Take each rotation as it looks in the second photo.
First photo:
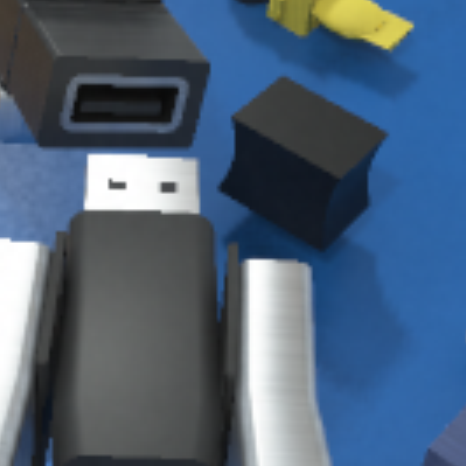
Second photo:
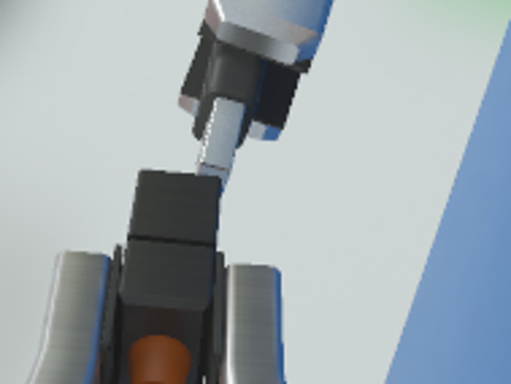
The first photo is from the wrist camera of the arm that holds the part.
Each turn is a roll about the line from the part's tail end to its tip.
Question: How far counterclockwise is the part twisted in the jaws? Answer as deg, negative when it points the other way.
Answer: 0
